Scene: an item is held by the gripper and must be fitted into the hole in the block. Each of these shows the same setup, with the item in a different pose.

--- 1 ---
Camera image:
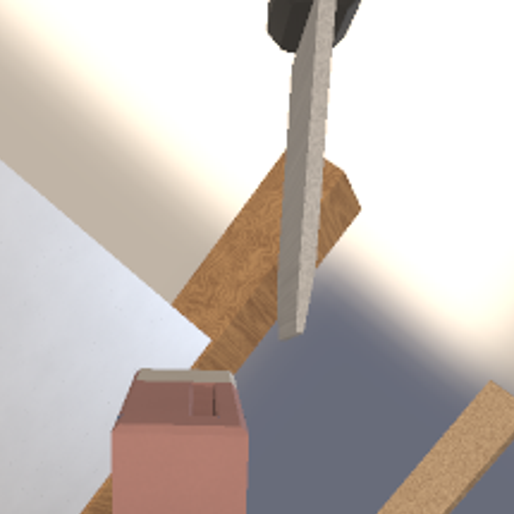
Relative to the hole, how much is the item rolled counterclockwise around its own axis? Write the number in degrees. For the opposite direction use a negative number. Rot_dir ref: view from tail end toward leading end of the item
+0.5
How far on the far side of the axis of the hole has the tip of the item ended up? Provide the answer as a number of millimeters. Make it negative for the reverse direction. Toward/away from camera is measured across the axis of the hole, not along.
-15.4
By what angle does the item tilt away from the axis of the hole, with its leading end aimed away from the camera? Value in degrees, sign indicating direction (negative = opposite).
-9.9
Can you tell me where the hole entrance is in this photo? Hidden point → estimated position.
[203, 397]
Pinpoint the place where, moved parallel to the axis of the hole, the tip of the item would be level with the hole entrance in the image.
[285, 419]

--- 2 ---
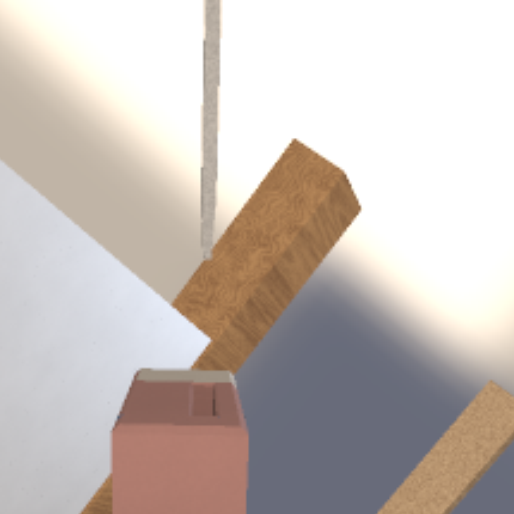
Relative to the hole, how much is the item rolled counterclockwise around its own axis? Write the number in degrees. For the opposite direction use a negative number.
0.0
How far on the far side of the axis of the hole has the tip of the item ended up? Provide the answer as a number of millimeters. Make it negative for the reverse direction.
0.0
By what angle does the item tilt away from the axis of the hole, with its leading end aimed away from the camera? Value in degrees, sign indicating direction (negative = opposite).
0.0
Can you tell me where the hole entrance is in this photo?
[203, 397]
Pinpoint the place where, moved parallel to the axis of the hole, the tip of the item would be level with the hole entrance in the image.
[203, 397]
